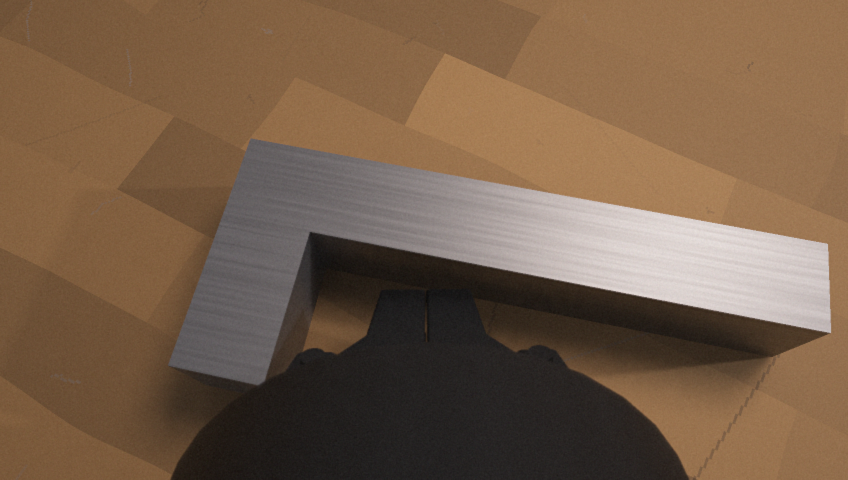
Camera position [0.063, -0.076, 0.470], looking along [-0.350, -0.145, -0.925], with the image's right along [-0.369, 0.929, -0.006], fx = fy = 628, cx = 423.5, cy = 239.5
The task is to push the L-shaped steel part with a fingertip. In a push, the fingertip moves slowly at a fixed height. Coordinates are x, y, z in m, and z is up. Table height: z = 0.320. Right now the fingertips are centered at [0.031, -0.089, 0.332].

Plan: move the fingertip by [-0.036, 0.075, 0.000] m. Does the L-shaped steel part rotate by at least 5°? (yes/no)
yes
